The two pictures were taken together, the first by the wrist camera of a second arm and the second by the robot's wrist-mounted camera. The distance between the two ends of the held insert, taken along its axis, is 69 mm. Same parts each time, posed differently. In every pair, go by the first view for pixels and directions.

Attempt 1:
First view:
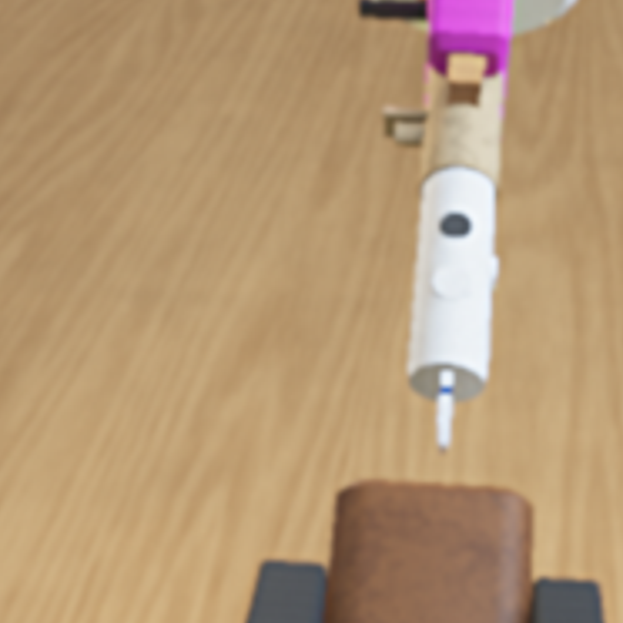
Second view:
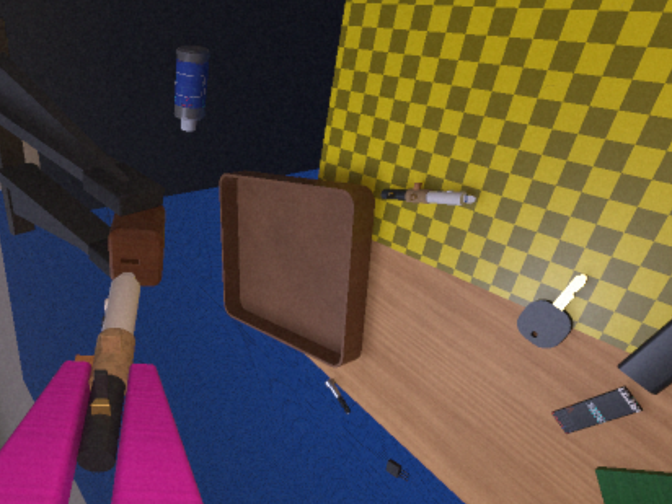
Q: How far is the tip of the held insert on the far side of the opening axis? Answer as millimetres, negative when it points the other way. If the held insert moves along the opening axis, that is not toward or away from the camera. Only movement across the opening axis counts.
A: 0

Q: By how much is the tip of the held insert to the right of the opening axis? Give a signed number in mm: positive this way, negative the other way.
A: 0

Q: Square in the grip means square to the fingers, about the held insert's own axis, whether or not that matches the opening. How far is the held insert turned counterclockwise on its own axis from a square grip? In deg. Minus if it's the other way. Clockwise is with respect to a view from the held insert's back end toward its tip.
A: 0
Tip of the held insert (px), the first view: x=442, y=449
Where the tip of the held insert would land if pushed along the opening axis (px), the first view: x=439, y=506
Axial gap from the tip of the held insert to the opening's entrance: 6 mm

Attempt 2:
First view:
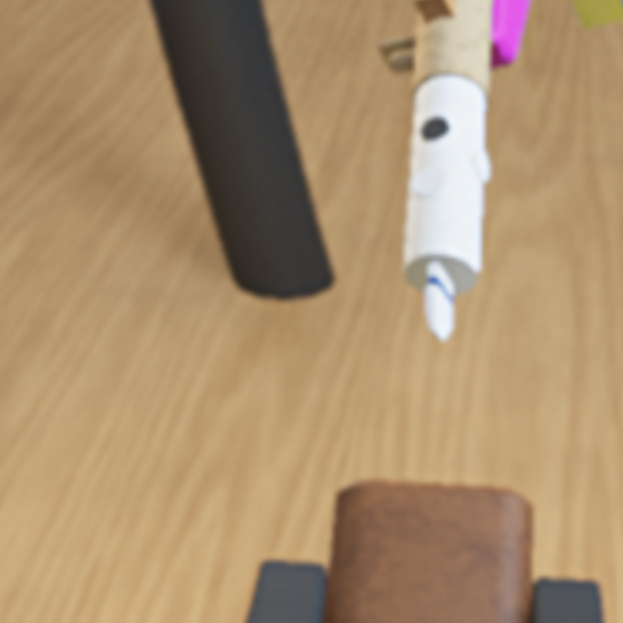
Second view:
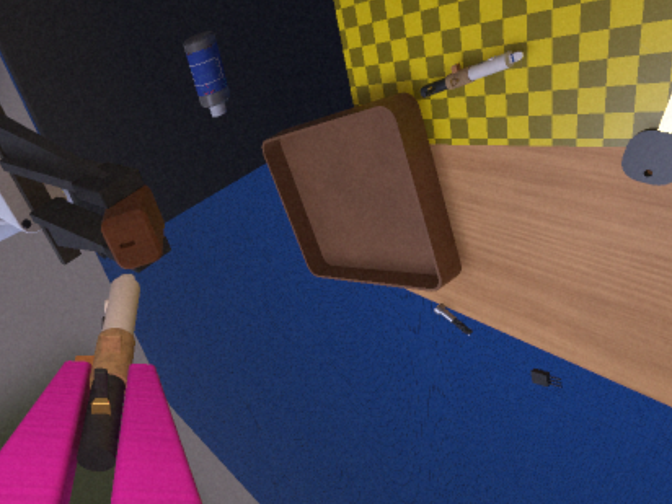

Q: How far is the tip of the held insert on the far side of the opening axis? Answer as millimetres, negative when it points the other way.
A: 3

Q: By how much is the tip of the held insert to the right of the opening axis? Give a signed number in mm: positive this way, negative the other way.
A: -1
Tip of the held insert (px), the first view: x=437, y=335
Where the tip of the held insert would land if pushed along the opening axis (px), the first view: x=425, y=518
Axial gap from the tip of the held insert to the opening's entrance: 22 mm
